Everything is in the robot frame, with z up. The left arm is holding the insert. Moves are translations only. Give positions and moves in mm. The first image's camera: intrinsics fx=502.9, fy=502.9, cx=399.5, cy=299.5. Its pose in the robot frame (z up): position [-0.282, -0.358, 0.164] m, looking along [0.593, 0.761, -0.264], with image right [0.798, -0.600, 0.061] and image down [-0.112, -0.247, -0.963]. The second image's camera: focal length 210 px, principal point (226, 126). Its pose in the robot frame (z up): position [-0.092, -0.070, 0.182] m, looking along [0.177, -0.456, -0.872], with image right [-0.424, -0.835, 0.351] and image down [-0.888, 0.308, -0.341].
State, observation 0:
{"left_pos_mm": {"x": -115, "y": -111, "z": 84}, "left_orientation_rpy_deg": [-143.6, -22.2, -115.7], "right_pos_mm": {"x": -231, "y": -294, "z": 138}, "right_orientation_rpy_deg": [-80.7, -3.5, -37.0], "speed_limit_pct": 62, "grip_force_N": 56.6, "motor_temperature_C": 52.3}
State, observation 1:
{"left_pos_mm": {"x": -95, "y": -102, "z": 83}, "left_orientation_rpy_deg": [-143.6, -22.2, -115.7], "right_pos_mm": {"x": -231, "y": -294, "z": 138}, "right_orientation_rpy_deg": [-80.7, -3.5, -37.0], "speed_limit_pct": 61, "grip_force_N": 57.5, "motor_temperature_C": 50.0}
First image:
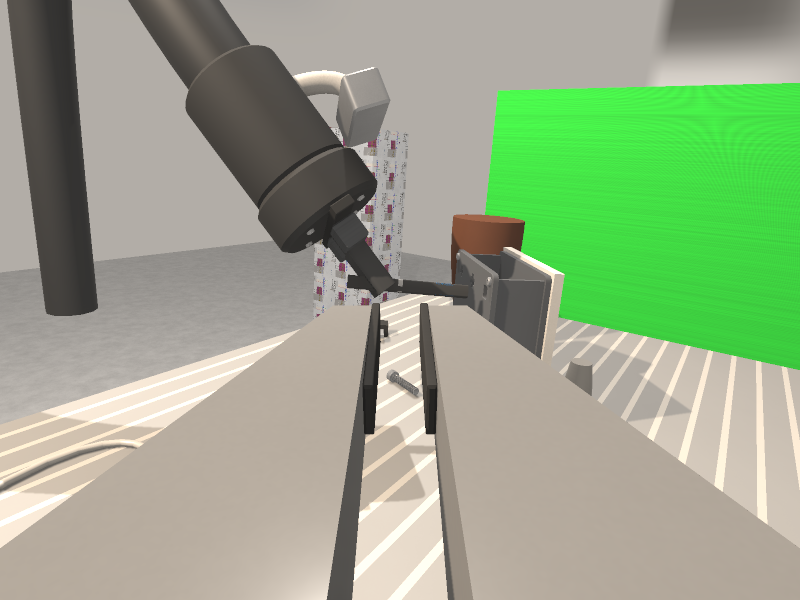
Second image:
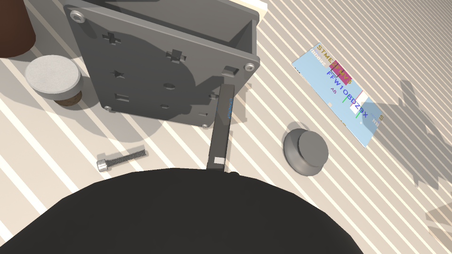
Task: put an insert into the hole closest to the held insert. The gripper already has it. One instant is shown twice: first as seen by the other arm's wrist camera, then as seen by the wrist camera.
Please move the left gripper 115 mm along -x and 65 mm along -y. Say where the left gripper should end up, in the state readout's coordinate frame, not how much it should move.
{"x": -210, "y": -167, "z": 83}
